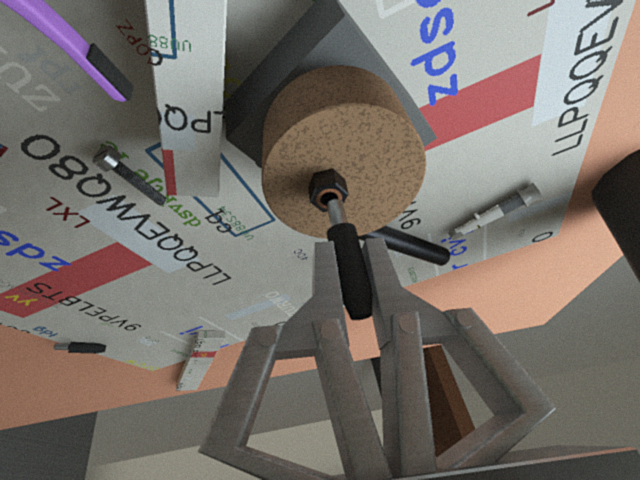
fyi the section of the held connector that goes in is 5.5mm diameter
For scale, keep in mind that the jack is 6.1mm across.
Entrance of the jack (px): x=329, y=198
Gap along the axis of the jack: 1.3 mm
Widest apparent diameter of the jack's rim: 19 px
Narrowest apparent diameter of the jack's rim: 14 px
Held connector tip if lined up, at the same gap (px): x=329, y=201

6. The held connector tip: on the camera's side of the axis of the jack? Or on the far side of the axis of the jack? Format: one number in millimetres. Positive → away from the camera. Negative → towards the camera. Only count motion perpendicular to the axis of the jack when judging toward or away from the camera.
0.8

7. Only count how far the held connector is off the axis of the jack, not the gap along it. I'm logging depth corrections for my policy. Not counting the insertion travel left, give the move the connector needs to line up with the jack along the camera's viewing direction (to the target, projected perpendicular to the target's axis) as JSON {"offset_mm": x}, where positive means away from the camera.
{"offset_mm": -0.8}
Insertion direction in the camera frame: [-0.07, -0.72, 0.69]

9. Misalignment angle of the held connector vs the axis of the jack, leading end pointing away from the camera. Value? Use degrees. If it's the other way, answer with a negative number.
-15
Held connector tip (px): x=334, y=202
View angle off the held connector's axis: 56°
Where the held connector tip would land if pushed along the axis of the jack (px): x=333, y=199
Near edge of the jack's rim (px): x=327, y=191
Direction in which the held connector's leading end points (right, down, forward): [-0.16, -0.86, 0.49]

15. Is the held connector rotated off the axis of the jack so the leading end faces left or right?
Left
